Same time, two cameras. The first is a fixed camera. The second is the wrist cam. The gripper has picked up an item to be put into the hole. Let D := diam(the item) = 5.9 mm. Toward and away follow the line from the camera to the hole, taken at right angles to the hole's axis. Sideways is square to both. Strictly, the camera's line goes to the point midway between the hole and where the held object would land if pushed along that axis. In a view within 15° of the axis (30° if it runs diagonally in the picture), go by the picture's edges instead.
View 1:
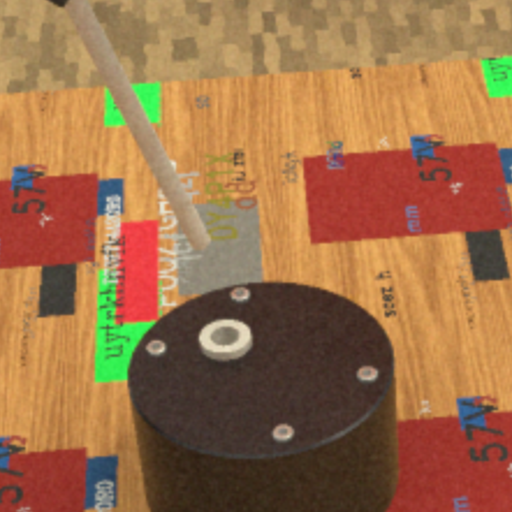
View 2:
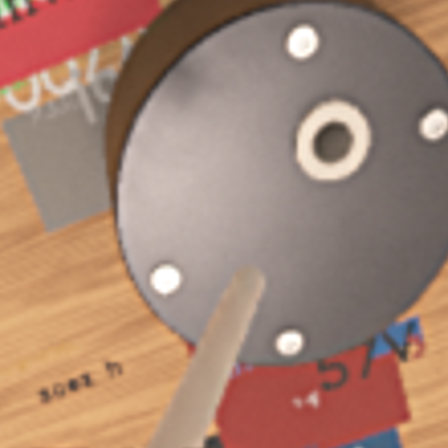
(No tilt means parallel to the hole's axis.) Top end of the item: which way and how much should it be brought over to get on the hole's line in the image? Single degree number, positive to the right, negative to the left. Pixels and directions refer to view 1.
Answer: 14°
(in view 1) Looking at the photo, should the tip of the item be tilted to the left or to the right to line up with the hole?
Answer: To the left.
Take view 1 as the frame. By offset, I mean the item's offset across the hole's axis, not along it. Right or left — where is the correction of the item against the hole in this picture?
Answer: Right
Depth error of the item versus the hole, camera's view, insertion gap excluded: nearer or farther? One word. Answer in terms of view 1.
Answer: nearer
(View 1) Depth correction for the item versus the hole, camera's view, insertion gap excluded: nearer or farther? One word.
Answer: farther
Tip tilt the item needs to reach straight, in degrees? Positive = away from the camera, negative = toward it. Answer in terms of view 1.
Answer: -10°
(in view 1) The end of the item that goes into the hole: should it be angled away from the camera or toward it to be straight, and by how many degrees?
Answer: Toward the camera, 10°
